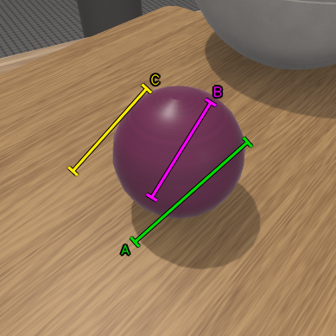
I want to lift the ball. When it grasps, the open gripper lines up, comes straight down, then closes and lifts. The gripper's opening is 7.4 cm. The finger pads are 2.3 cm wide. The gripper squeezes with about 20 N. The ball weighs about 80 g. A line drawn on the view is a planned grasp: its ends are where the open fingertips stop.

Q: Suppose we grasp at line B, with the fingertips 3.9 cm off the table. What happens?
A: It's held firmly, and lifts cleanly.
